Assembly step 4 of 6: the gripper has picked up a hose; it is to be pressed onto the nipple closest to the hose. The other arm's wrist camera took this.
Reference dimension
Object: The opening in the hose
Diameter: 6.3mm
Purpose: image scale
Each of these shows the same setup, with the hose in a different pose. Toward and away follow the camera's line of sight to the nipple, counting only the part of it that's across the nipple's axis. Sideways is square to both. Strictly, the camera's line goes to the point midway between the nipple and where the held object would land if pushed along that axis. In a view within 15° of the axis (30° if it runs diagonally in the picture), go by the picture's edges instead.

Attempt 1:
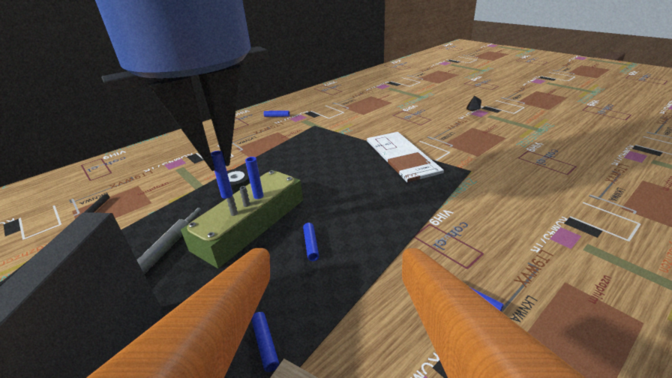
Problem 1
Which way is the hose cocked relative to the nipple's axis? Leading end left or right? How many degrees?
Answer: 0°
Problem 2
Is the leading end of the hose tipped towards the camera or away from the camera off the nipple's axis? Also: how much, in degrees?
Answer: towards, 2°
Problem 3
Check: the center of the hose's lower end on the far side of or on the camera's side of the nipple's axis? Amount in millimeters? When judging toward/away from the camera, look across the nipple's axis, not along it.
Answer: camera's side, 1 mm
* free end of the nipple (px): (229, 196)
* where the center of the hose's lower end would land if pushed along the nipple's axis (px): (227, 197)
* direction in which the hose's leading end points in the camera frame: [0.06, 0.84, 0.54]

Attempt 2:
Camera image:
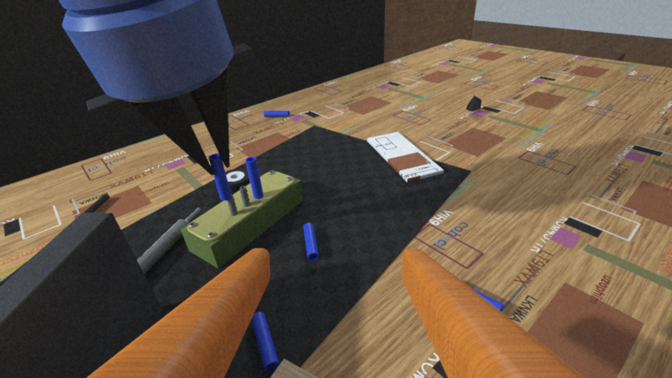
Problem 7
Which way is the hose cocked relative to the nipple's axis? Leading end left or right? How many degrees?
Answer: 0°
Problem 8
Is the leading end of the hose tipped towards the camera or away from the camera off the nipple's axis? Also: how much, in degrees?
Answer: 0°
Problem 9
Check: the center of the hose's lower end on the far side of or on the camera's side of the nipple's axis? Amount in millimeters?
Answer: camera's side, 1 mm
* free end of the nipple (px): (229, 196)
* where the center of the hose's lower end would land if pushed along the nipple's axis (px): (226, 197)
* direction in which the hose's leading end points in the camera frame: [0.06, 0.83, 0.56]
